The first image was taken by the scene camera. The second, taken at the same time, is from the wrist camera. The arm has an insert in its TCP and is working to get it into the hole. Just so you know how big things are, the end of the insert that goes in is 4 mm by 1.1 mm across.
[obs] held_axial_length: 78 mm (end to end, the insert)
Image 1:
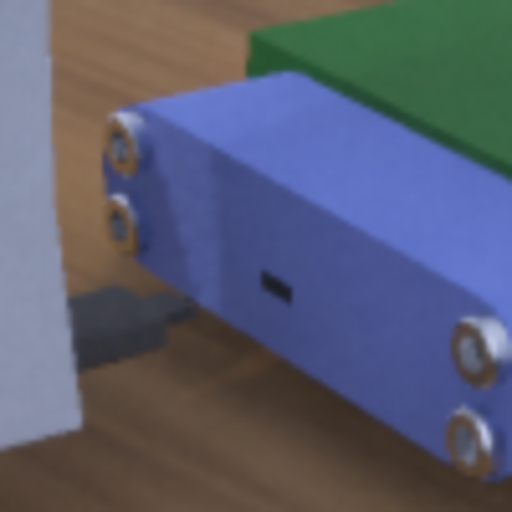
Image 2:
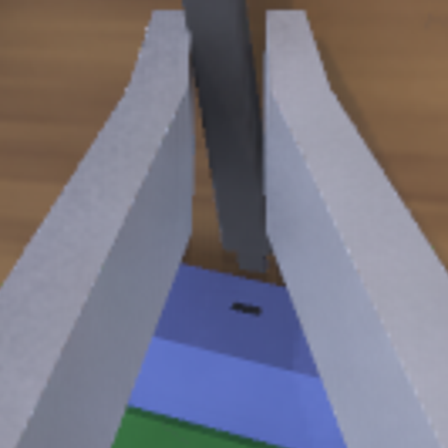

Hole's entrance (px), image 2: [246, 308]
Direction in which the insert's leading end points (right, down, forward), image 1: [0.79, -0.25, 0.56]
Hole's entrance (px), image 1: [275, 286]
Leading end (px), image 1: [182, 303]
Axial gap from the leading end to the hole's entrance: 8.3 mm
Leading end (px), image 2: [253, 268]
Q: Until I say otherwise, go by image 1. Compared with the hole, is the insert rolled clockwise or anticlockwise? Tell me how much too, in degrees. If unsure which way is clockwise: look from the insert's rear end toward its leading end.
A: Can't tell exactly from this view: somewhere between 12° clockwise and 17° anticlockwise. A closer look or another angle would help.
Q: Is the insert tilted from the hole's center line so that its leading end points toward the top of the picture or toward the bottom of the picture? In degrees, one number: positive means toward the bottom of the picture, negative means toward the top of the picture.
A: -1
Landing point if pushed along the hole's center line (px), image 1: [267, 282]
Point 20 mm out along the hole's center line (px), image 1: [68, 340]
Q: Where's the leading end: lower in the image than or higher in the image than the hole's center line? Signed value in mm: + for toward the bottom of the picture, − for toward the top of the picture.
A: -0.6
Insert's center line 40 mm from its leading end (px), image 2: [218, 28]
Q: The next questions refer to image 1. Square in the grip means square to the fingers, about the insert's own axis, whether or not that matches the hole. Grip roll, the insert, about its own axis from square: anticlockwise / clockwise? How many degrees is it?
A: Unclear from this view: somewhere between 41° clockwise and 12° clockwise. I'd look again from closer, or from another side.
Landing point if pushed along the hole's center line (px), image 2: [255, 310]
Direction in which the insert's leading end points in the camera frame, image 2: [0.12, 0.84, 0.52]
